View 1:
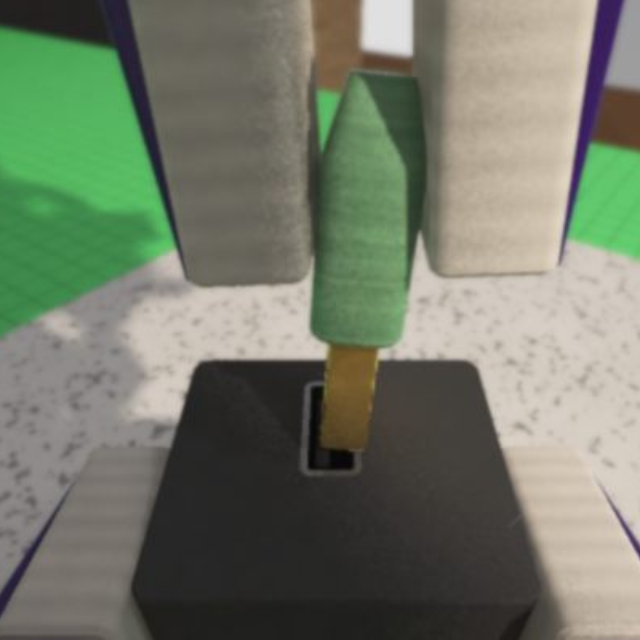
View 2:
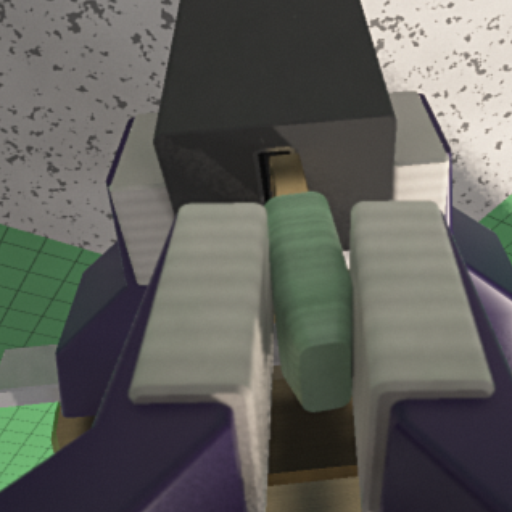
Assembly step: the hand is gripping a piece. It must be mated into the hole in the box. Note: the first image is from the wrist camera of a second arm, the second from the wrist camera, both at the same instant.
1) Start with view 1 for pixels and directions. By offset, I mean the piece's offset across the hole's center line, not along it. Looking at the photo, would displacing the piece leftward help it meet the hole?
Yes
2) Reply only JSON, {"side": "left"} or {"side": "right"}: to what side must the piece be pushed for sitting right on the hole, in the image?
{"side": "left"}
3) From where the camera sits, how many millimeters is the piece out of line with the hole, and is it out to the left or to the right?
1.3 mm, to the right
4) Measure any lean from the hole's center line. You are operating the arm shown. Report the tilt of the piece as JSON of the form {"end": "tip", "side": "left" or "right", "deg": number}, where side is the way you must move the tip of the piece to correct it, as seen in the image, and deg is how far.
{"end": "tip", "side": "right", "deg": 5}
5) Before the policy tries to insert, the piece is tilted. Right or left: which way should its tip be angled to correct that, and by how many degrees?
Right, 5 degrees
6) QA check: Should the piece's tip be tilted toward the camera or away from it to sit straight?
The tip should be tilted 13° away from the camera.
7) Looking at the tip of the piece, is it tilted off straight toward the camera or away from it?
Toward
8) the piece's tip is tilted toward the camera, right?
yes
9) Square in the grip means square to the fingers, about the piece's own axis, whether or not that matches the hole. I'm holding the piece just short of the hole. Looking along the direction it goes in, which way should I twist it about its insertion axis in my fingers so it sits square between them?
Clockwise
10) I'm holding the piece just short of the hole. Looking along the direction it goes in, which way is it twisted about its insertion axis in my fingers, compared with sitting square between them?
Counterclockwise
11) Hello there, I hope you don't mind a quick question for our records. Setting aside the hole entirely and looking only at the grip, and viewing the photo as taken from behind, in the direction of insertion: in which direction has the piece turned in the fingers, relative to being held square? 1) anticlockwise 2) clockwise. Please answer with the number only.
1
